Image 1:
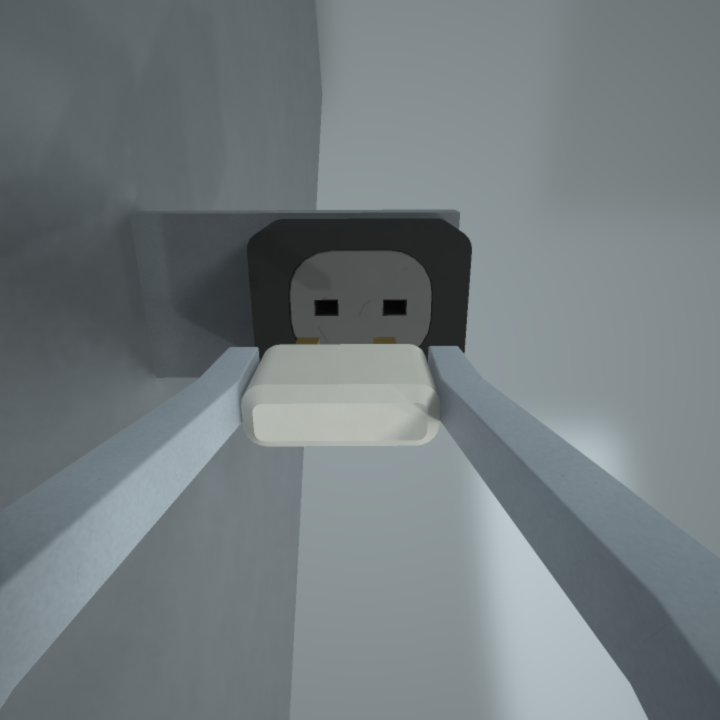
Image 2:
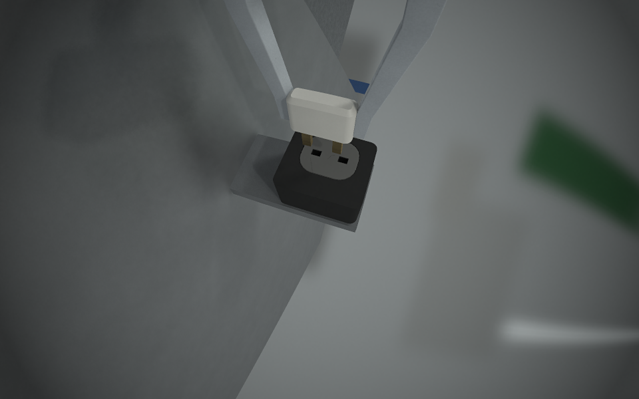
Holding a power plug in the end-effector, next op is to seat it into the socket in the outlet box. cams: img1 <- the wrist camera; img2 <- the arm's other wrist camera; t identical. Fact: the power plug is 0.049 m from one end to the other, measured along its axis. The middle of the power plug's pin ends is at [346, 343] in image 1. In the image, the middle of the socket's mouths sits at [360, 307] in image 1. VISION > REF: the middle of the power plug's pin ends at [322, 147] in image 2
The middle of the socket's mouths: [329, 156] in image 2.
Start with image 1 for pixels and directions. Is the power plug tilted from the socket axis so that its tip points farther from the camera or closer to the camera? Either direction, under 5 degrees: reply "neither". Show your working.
Tip at [346, 343]
30 mm back along its center line: [343, 384]
If it were straight, that would be at [343, 384]
The difference has a component of 0.0 px closer to the camera
At about 3.84 px/mm, that's 0.0 / 3.84 = 0.0 mm
Its back end leans asin(0.0 / 30) = 0° that way
Final answer: neither
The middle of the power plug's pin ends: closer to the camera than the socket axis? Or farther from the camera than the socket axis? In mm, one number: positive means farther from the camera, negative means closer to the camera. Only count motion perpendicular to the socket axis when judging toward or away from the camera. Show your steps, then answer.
Image 1: tip at [346, 343], socket at [360, 307]
Image 2: tip at [322, 147], socket at [329, 156]
Let g be the gap along the axis, d the offset away from image 1's camera, and s the offset to the right in image 1
s ≈ -3.8 mm
In image 1 it looks 10.4 mm out along the axis: 0.26 g + 0.96 d + 0.04 s = 10.4
In image 2 it looks 6.1 mm out along the axis: 0.54 g - 0.8 d - 0.27 s = 6.1
Solving: g = 18.3 mm, d = 6.0 mm
Final answer: 6.0
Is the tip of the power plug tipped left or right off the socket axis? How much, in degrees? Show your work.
Tip at [346, 343]
30 mm back along its center line: [343, 384]
If it were straight, that would be at [343, 384]
The difference has a component of 0.0 px right
At about 4.19 px/mm, that's 0.0 / 4.19 = 0.0 mm
Its back end leans asin(0.0 / 30) = 0° that way
Final answer: 0 degrees
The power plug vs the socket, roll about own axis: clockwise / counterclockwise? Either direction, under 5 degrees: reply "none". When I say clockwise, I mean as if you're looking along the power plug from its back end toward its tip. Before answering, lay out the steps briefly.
Across its tip, its midline runs from [298, 343] to [394, 343]
Matched to the socket, that would run from [298, 343] to [394, 343]
So it's rolled about 0°
Final answer: none
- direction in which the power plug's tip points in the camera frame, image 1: [0.00, -0.36, 0.93]
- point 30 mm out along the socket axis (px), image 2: [330, 132]
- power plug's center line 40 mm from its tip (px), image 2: [322, 109]
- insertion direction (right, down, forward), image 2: [0.00, 0.40, 0.92]
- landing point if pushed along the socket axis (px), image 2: [322, 160]
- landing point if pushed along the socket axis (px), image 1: [348, 325]
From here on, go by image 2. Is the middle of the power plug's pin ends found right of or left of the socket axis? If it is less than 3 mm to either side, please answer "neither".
left
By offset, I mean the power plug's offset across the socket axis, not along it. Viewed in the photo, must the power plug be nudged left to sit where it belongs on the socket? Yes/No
No
